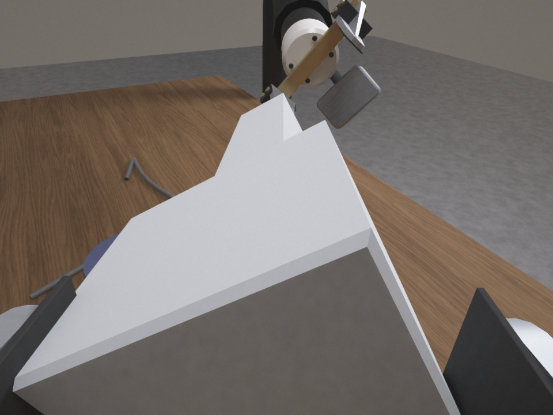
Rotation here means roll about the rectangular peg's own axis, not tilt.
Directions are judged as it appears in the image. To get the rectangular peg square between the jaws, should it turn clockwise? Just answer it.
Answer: yes
